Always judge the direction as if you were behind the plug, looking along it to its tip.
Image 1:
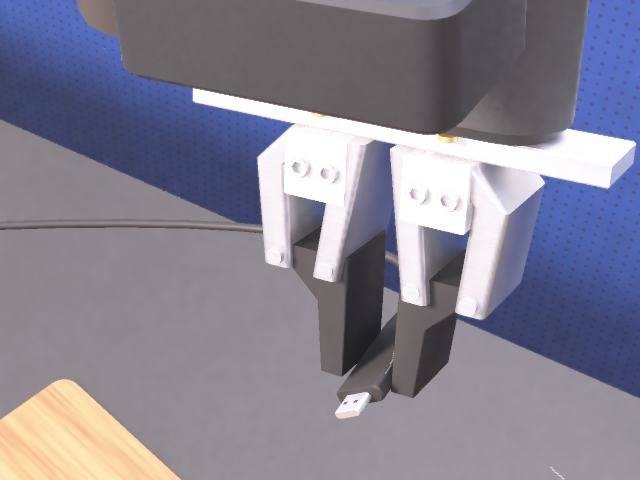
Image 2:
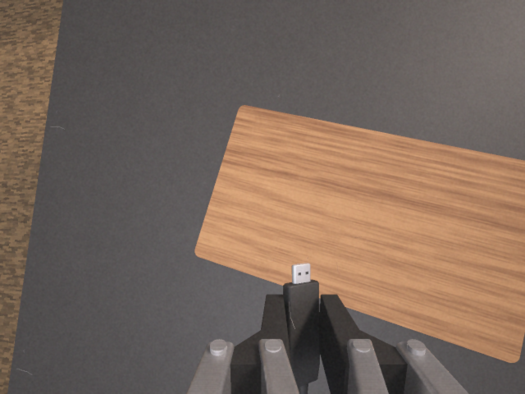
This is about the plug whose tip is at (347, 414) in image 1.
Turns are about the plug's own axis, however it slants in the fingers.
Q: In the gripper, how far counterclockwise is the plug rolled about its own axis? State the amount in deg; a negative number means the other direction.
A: -30
